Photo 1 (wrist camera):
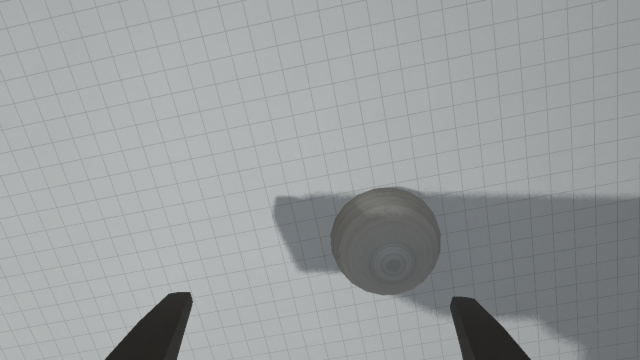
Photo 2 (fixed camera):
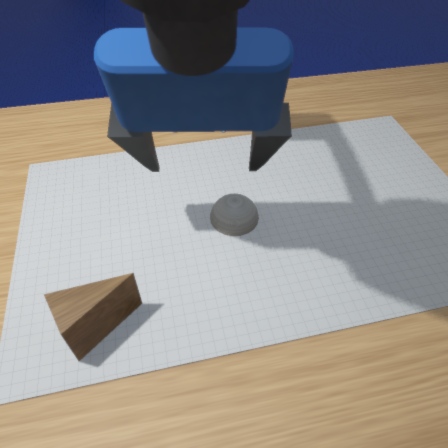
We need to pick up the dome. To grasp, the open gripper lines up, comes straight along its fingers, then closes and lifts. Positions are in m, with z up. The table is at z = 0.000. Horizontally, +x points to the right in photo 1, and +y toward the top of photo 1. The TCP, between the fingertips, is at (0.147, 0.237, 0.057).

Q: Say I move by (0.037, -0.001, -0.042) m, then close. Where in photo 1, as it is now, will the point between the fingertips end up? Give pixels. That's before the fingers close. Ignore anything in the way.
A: (412, 243)

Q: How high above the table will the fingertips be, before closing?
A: 0.016 m

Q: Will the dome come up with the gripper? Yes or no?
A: No

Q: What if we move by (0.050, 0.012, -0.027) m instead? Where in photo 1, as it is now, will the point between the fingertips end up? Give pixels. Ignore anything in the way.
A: (459, 229)
